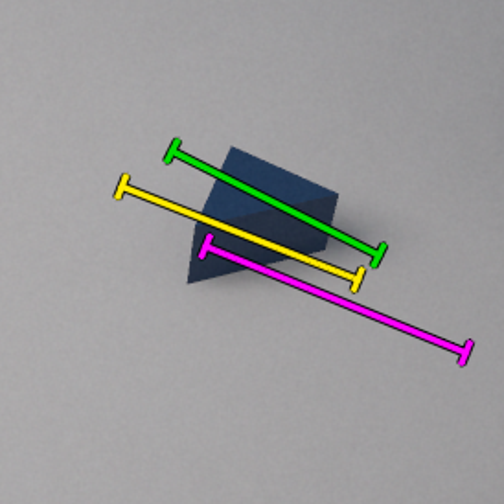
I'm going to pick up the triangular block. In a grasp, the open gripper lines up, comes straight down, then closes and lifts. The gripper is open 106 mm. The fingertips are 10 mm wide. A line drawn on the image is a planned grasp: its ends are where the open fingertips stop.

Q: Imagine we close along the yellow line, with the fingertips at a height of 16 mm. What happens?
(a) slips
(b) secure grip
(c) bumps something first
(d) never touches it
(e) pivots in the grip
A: b
